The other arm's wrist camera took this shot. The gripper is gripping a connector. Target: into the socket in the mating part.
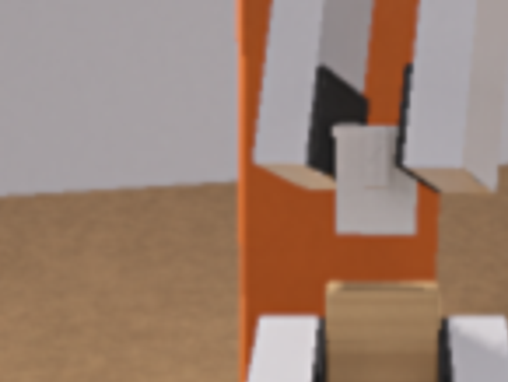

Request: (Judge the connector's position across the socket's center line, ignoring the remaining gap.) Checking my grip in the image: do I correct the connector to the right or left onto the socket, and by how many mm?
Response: Right, 1.2 mm

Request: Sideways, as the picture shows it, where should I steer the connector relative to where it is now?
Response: Further right
